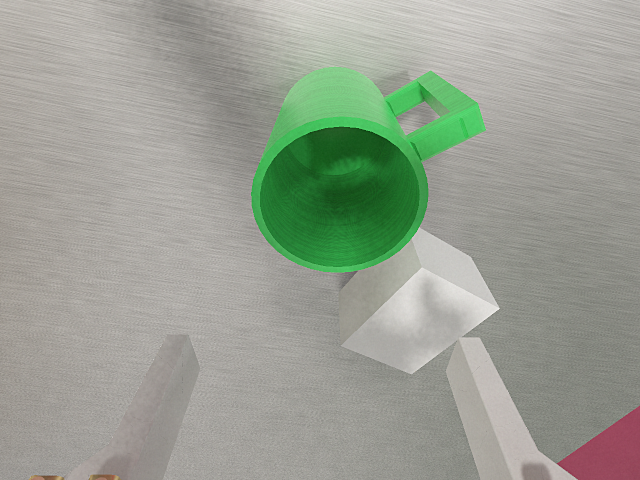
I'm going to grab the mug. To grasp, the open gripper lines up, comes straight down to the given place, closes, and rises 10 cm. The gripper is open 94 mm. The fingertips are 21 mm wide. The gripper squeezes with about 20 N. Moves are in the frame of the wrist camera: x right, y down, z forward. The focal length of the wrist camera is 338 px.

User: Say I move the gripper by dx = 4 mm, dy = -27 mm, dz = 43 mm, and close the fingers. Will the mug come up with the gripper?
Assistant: No

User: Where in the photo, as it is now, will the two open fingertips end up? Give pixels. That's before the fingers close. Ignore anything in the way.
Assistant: [234, 268] and [425, 270]

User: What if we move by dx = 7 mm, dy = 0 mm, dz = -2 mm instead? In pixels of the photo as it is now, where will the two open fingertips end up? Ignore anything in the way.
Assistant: [212, 355] and [473, 358]

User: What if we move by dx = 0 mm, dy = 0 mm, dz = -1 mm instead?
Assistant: [194, 353] and [452, 356]

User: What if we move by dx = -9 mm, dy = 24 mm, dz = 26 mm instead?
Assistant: [196, 387] and [408, 390]

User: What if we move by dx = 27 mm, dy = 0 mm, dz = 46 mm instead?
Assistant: [282, 321] and [469, 323]

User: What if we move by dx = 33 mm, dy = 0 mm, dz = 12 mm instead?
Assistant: [287, 343] and [522, 345]

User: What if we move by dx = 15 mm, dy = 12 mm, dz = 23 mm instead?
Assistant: [248, 363] and [465, 365]

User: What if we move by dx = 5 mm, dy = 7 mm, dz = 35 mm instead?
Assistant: [232, 343] and [432, 345]

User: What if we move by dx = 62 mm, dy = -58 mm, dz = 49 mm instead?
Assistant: [351, 208] and [535, 209]
